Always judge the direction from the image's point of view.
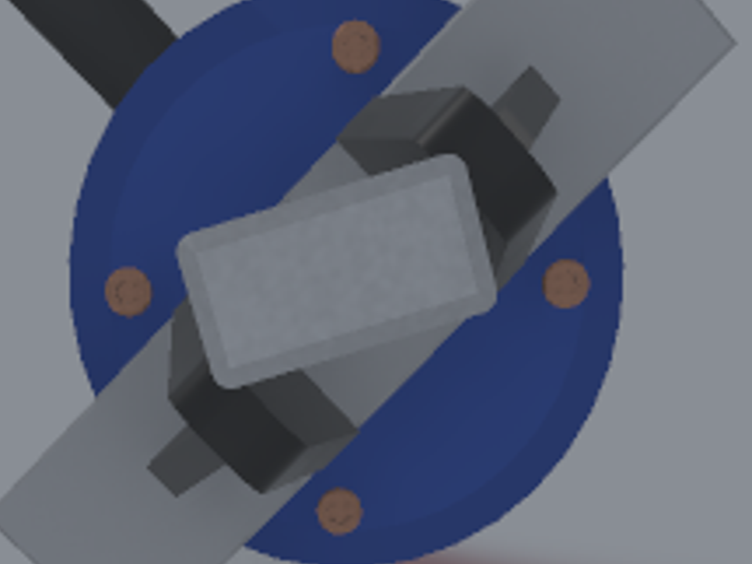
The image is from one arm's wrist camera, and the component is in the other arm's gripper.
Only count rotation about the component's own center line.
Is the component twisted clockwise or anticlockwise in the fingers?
Clockwise
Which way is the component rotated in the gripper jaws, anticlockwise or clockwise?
Clockwise
